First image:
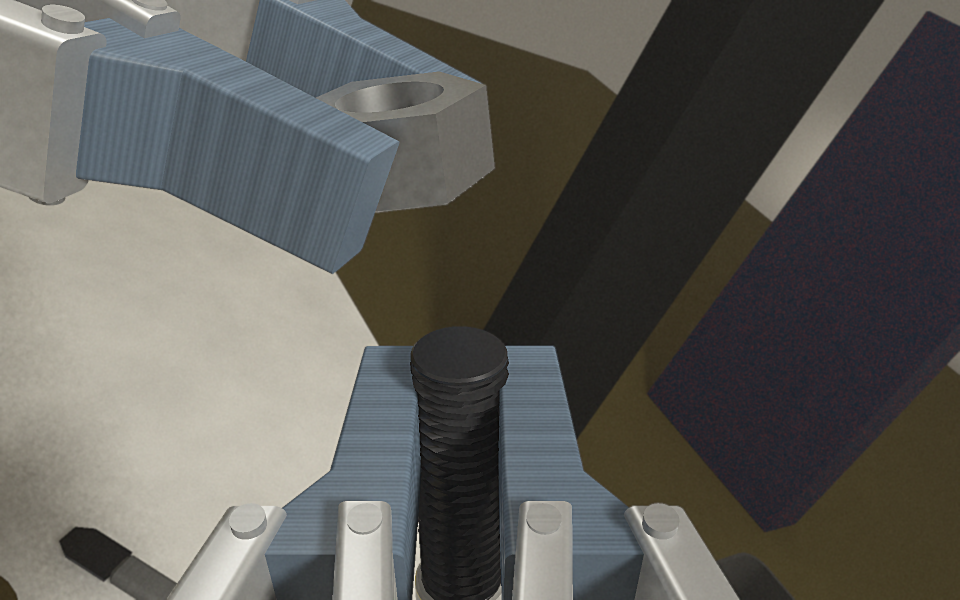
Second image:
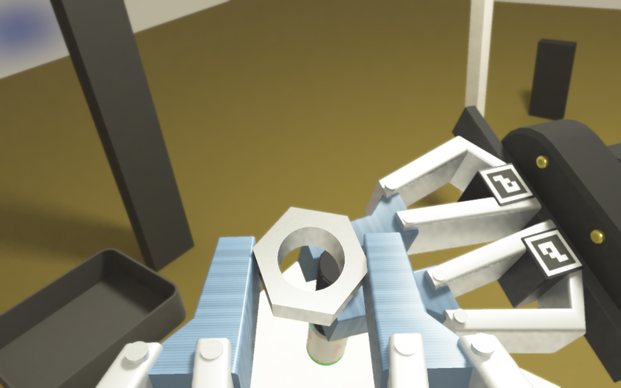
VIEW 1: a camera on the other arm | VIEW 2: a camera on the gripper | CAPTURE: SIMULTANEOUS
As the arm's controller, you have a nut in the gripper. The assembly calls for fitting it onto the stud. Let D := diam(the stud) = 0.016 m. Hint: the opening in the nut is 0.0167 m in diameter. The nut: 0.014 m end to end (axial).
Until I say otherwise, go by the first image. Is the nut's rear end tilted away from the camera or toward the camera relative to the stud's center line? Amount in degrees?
Away, 2.5°
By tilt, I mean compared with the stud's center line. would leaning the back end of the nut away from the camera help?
no
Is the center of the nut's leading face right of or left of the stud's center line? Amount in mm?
Left, 8 mm
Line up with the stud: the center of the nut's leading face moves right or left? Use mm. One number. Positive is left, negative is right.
-8
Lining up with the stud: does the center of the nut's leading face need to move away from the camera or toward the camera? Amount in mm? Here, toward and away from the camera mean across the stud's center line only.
Toward, 16 mm
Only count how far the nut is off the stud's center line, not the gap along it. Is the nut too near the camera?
No
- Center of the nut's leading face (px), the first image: (403, 180)
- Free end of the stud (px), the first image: (459, 351)
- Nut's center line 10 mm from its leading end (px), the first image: (393, 119)
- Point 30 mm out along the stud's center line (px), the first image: (456, 172)
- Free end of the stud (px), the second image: (342, 264)
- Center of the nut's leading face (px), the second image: (309, 274)
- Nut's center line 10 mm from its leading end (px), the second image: (310, 262)
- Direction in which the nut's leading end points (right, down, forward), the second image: [-0.04, 0.45, 0.89]
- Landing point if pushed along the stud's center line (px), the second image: (306, 304)
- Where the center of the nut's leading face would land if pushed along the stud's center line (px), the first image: (409, 300)
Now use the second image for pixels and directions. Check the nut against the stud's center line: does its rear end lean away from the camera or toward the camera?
Toward
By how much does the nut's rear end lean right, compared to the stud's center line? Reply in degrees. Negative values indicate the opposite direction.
1.2
